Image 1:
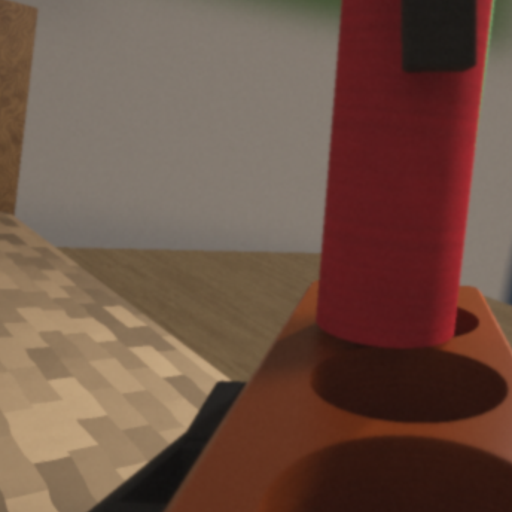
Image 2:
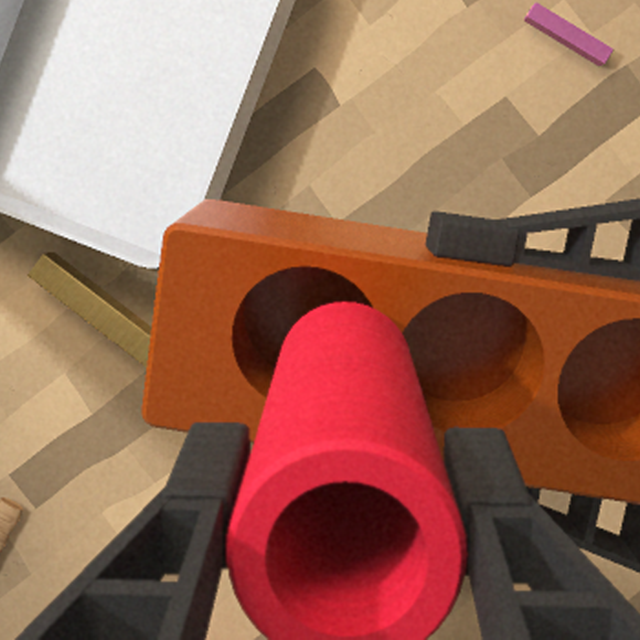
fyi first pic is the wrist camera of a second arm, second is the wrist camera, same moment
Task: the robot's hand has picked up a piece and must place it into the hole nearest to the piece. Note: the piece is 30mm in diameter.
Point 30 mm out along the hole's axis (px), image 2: (296, 392)
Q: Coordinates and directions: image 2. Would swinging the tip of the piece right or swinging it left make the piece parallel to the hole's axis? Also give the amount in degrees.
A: 0 degrees
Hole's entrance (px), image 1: (406, 316)
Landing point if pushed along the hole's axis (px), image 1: (384, 328)
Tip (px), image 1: (384, 323)
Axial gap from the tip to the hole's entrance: 1.1 mm
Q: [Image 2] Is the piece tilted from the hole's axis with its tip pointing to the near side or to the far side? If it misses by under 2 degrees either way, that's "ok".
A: Far side
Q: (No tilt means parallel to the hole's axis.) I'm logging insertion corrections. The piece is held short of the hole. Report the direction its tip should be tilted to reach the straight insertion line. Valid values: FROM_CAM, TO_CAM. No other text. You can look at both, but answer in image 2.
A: TO_CAM
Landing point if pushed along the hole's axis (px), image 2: (345, 365)
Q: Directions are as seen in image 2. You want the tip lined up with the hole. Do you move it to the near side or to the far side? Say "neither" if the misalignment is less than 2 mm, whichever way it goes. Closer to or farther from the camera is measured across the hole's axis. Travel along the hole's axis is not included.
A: Near side
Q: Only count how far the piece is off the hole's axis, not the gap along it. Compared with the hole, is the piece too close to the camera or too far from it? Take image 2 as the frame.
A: Too far
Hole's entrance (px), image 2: (305, 338)
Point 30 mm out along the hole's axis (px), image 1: (411, 188)
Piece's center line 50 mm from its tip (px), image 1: (407, 89)
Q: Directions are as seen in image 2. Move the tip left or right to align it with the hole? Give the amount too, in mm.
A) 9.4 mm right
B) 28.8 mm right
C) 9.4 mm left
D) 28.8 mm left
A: C
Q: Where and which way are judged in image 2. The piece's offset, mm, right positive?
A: 9.4 mm
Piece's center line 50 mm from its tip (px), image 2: (345, 465)
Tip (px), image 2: (345, 367)
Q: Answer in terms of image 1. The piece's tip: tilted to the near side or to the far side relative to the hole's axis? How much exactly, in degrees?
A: 0 degrees
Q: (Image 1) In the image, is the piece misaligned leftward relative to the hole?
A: Yes
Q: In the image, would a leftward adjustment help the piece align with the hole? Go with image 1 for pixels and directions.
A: No
